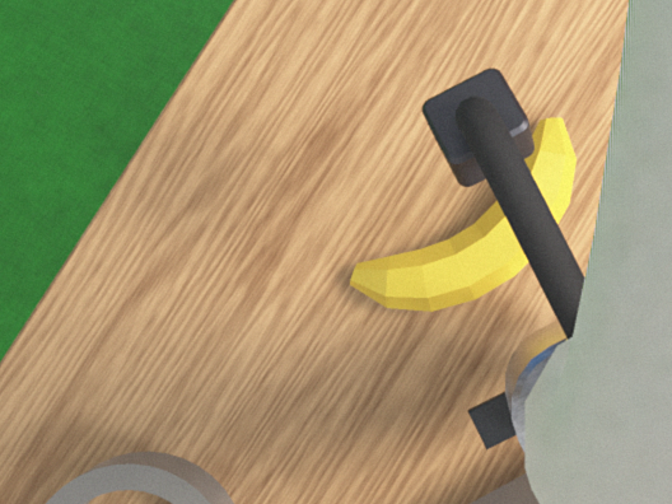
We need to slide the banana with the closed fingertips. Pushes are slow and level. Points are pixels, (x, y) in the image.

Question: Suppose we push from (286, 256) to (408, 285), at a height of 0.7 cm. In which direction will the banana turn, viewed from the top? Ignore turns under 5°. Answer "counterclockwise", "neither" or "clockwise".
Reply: counterclockwise
